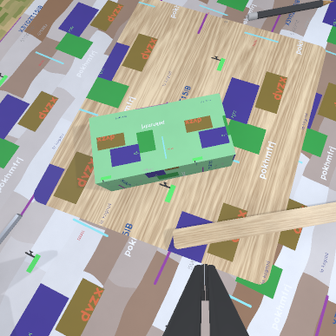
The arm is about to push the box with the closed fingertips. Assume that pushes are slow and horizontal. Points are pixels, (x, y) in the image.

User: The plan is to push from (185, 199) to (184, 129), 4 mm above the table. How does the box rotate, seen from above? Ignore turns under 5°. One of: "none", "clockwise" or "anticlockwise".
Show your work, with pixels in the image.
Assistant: In the image, it goes mostly up.
The center of mass is at (164, 143). Projected to the push's height, it's at (166, 148).
The push's line passes right of the center of mass.
Pushing up, right of the center of mass, turns it counterclockwise.
Answer: anticlockwise
